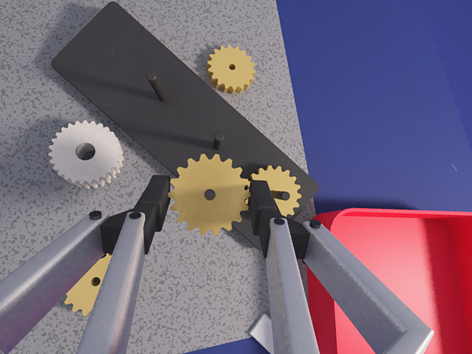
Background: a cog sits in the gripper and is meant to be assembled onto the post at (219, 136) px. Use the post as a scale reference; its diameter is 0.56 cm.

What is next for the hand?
Shift the cog 5.5 mm right and 33.9 mm up in the image. Then slide it straight on.
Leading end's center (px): (209, 193)
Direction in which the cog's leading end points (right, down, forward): [-0.09, 0.00, 1.00]
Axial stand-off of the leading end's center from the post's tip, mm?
Unclear from nearly end-on: roughly 3 to 22 mm. A look from the side would settle it.
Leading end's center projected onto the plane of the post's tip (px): (209, 193)
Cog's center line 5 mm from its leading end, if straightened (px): (209, 193)
